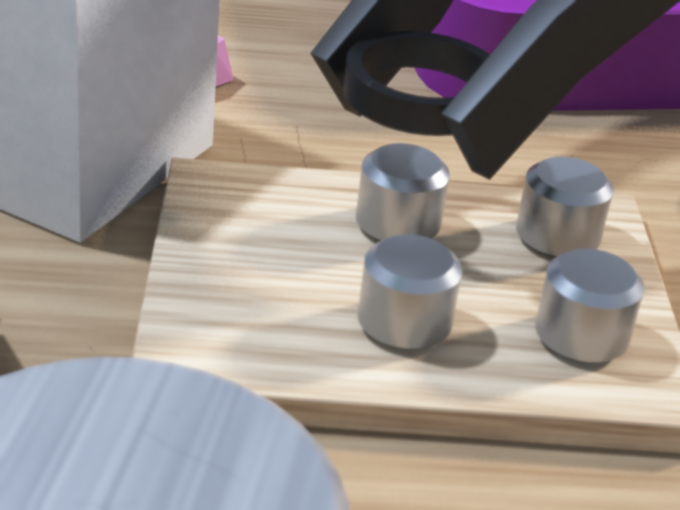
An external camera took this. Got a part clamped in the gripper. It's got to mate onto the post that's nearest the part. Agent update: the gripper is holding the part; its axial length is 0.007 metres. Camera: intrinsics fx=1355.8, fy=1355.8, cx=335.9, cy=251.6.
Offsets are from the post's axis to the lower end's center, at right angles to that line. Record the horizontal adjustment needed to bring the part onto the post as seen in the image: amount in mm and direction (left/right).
1.1 mm left
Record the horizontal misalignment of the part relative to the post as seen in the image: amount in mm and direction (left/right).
1.1 mm right
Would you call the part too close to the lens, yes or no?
No
